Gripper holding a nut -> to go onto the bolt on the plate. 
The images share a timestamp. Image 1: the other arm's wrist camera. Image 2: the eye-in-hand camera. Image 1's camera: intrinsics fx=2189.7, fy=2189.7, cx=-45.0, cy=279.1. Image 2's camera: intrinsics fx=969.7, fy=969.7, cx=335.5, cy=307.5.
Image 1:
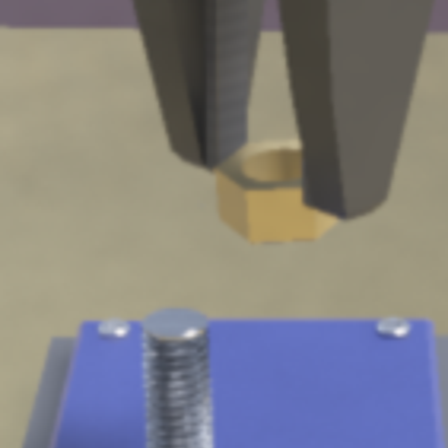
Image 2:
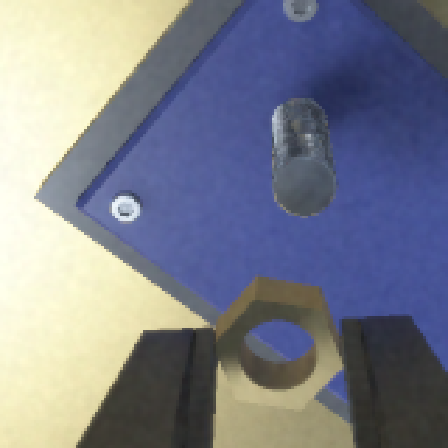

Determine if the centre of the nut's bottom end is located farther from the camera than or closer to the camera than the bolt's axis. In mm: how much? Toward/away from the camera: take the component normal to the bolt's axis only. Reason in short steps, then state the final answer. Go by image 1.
Image 1: leading end at (283, 217), bolt at (174, 321)
Image 2: leading end at (279, 329), bolt at (304, 187)
Let g be the gap along the axis, d the offset away from image 1's camera, and s the offset to the right in image 1
s ≈ 12.8 mm
In image 1 it looks 11.4 mm out along the axis: 0.9 g + 0.43 d - 0.01 s = 11.4
In image 2 it looks -4.2 mm across the axis (right is positive): 0.74 d - 0.67 s = -4.2
Solving: g = 10.0 mm, d = 5.9 mm
Answer: Farther, 5.9 mm
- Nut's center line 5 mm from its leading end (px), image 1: (280, 178)
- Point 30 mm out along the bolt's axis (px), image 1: (164, 74)
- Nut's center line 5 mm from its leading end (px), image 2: (278, 348)
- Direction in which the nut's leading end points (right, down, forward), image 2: [-0.03, -0.42, 0.91]
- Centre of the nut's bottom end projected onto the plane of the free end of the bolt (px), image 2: (279, 289)
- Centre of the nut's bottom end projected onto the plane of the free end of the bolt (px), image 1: (285, 296)
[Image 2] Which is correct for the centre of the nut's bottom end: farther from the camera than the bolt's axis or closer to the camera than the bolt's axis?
Farther
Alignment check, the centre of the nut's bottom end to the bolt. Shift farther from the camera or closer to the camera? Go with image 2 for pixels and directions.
Closer
